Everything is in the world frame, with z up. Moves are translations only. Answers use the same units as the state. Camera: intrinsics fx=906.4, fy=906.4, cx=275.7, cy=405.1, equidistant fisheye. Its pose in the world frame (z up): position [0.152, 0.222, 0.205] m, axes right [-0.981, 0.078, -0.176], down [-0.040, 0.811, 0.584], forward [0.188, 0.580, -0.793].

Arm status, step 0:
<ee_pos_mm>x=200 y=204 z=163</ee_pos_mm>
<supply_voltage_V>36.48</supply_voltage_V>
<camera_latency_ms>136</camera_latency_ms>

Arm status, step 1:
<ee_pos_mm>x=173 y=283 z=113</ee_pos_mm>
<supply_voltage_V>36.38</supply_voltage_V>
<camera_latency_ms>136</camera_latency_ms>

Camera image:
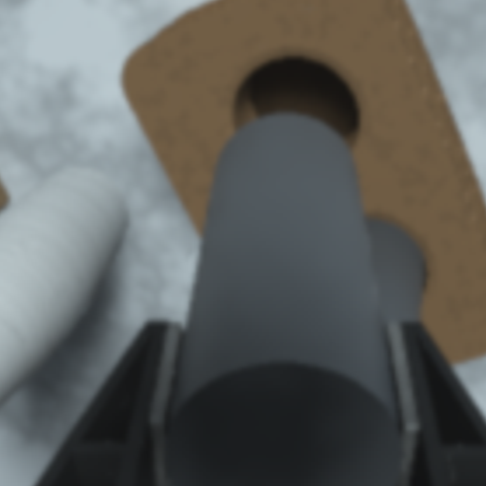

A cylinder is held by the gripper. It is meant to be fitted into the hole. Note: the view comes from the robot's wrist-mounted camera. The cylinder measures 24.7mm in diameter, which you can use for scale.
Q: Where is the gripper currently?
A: x=173 y=283 z=113
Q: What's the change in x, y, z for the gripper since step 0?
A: x=-27 y=79 z=-50
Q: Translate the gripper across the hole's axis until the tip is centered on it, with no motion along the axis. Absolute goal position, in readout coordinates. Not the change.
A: x=176 y=281 z=113
